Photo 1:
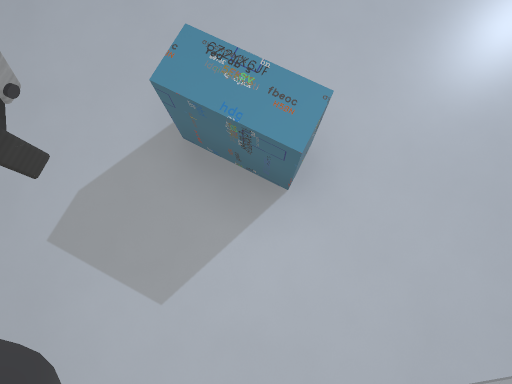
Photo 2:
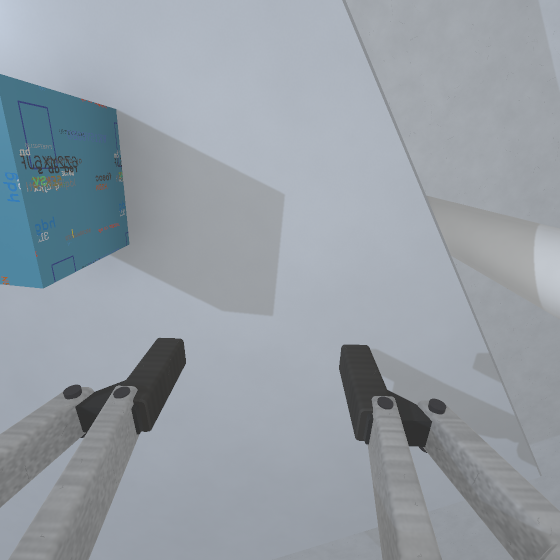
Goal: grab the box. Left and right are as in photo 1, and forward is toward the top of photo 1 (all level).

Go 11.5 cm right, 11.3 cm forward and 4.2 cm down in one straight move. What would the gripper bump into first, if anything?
The box
